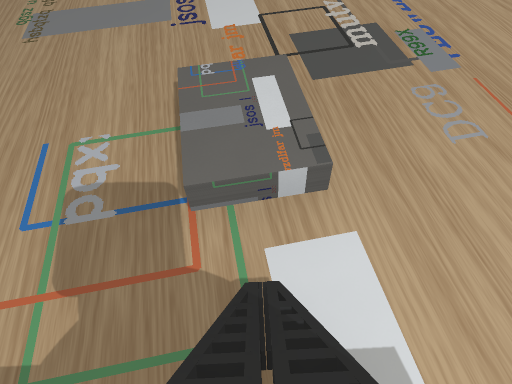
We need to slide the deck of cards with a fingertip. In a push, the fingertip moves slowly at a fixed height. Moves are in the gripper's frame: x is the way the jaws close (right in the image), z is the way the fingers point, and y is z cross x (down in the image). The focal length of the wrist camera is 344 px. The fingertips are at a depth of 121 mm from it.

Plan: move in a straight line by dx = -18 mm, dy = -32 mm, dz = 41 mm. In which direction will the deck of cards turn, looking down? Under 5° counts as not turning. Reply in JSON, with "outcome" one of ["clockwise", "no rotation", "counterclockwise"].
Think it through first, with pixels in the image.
The push goes from [262, 289] to [215, 179].
In the image, it goes mostly up.
The center of mass is at [244, 122].
The push's line passes left of the center of mass.
Pushing up, left of the center of mass, turns it clockwise.
Answer: {"outcome": "clockwise"}

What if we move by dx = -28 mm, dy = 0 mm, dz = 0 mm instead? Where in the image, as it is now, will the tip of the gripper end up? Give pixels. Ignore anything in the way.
[181, 293]

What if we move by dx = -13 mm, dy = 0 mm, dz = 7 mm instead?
[227, 281]
